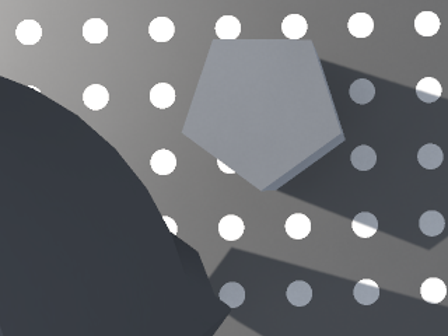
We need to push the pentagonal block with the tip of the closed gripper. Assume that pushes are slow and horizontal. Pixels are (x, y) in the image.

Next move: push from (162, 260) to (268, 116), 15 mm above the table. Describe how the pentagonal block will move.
It slides along with almost no turn.
